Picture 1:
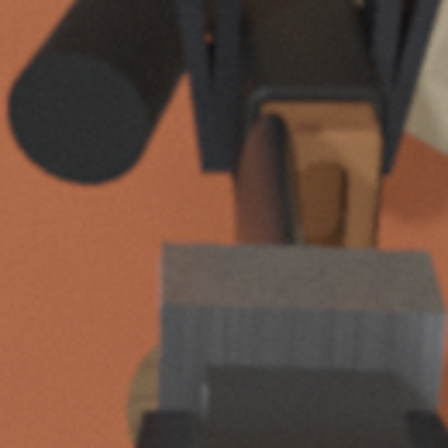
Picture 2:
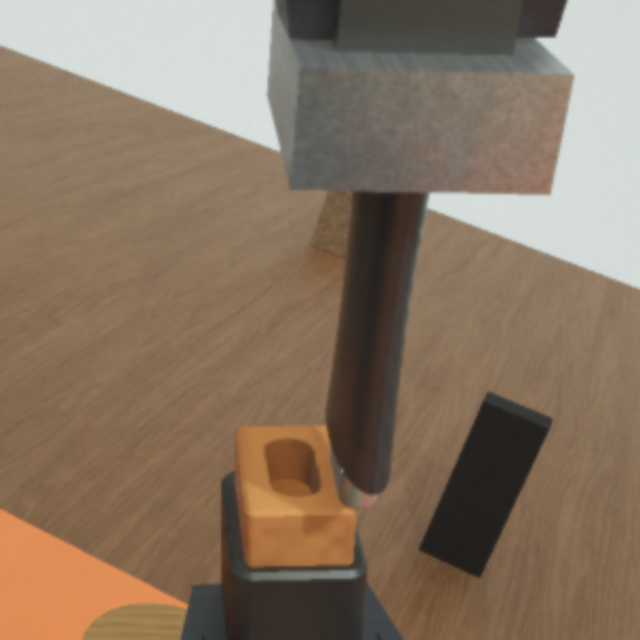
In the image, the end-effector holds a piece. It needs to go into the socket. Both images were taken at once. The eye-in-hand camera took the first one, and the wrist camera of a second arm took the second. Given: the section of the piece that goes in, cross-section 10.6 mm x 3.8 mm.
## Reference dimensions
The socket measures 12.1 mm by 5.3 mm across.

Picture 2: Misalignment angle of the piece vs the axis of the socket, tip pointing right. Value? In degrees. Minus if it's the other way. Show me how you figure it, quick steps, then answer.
Tip at [351, 479]
30 mm back along its center line: [385, 205]
If it were straight, that would be at [370, 196]
The difference has a component of 15.4 px right
At about 11.21 px/mm, that's 15.4 / 11.21 = 1.4 mm
Its tail end leans asin(1.4 / 30) = 3° that way, so its tip points left
Final answer: -3

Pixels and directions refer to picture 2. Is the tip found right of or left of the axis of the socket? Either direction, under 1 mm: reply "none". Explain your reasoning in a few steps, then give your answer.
Tip at [351, 479], socket at [292, 465]
Gap along the axis ≈ 0.6 mm
Pushed straight in, it lands at [351, 483]
Its miss has a component of 60.2 px right
Scale that way ≈ 9.68 px/mm
Offset = 60.2 / 9.68 = 6.2 mm
Final answer: Right

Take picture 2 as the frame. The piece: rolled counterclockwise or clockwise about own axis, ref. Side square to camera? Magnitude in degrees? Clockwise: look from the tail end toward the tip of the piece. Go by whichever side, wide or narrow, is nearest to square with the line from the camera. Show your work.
Across its tip, its midline runs from [334, 478] to [369, 479]
Square to the camera, that would run from [334, 476] to [369, 481]
So it's rolled about 12° counterclockwise
Final answer: 12 degrees counterclockwise

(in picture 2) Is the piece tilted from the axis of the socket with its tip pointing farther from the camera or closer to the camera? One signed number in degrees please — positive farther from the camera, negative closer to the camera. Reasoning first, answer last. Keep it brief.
If it were straight, the piece would be seen about 59° from end-on
It's seen about 55° from end-on
Its tail end leans 59 - 55 = 4° closer to the camera, so its tip points farther from the camera
Final answer: 4

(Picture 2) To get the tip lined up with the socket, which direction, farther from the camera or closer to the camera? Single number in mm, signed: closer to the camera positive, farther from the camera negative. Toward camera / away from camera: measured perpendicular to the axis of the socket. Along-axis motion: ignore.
-2.9

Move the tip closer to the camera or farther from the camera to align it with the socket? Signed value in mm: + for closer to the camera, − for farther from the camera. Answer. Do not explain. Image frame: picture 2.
-2.9
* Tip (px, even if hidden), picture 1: [264, 183]
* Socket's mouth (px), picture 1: [320, 215]
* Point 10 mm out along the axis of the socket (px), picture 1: [331, 271]
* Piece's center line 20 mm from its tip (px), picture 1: [275, 284]
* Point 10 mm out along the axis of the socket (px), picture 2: [295, 380]
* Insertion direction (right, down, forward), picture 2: [0.01, 0.91, 0.43]
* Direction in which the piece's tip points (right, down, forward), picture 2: [-0.03, 0.87, 0.50]
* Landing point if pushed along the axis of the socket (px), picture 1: [263, 180]

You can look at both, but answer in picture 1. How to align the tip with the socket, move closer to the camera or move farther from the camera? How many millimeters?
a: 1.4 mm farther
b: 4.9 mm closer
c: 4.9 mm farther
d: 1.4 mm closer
c

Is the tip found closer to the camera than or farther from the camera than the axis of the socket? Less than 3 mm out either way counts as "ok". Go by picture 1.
Closer

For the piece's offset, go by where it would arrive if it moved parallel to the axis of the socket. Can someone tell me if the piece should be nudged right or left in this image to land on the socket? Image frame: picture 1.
It should be nudged right.

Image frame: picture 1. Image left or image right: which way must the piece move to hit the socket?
Image right
